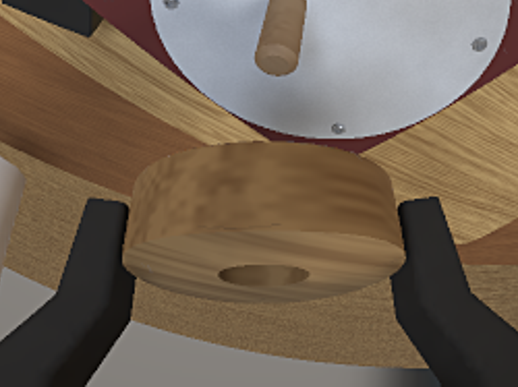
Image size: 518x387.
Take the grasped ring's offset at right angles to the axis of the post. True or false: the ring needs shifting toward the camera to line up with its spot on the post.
False
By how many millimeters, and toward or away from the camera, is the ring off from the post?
3 mm toward the camera.
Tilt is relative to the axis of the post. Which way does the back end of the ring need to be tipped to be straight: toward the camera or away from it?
The back end needs to be tipped toward the camera.
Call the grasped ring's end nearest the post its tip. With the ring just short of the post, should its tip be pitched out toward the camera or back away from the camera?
Back away from the camera
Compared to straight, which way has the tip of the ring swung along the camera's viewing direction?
Toward the camera
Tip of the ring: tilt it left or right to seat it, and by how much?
Right by 10°
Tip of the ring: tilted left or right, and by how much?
Left by 10°
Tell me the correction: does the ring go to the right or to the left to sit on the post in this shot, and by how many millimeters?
To the left, 4 millimeters
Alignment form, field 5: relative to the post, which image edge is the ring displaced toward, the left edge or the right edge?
Right edge
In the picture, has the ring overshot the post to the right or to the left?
It has overshot to the right.
